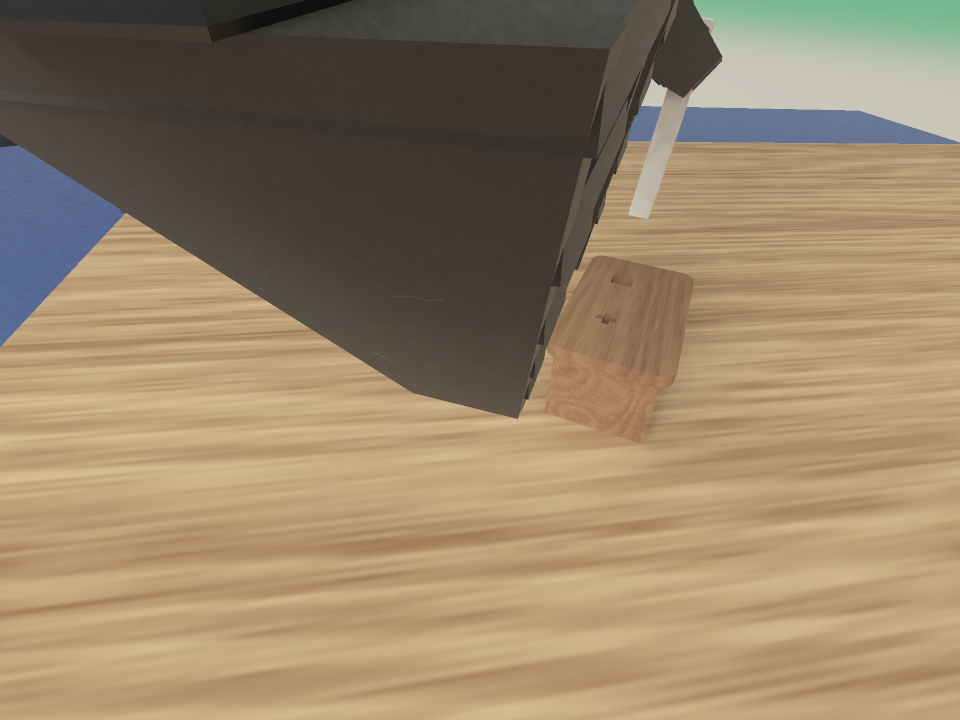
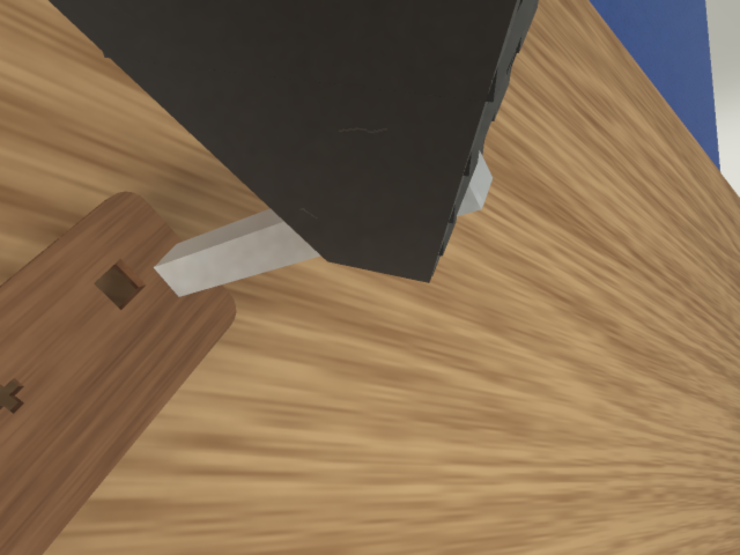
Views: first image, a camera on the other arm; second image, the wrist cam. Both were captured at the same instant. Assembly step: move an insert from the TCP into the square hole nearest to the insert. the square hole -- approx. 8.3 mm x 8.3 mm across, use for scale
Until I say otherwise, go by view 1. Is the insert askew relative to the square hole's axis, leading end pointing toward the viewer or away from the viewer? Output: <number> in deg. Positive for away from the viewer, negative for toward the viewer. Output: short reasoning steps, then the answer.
If it were straight, the insert would be seen about 70° from end-on
It's seen about 79° from end-on
Its back end leans 79 - 70 = 9° away from the viewer, so its leading end points toward the viewer
Answer: -9
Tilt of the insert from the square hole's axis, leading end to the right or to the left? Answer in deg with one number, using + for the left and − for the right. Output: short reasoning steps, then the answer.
Leading end at (638, 216)
50 mm back along its center line: (688, 64)
If it were straight, that would be at (676, 63)
The difference has a component of 11.4 px to the right
At about 3.26 px/mm, that's 11.4 / 3.26 = 3.5 mm
Its back end leans asin(3.5 / 50) = 4° that way, so its leading end points to the left
Answer: 4
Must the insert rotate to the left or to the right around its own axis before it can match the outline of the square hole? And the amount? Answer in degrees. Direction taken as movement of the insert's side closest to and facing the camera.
Right, 1 degree
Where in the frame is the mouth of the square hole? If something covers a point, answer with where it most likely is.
(622, 280)
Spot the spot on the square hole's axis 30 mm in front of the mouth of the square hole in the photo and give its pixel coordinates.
(640, 208)
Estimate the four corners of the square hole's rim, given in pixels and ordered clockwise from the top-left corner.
(614, 273), (634, 278), (631, 287), (610, 282)
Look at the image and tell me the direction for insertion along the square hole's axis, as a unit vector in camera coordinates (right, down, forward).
[-0.05, 0.80, 0.60]
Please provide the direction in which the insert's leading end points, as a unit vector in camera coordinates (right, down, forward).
[-0.17, 0.86, 0.47]
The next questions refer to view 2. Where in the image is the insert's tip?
(176, 270)
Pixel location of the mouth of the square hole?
(121, 284)
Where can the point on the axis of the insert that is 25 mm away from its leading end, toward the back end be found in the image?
(268, 239)
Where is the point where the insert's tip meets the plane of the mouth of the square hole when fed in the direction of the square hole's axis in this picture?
(119, 286)
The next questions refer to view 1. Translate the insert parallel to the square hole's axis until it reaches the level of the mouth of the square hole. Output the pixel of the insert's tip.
(622, 280)
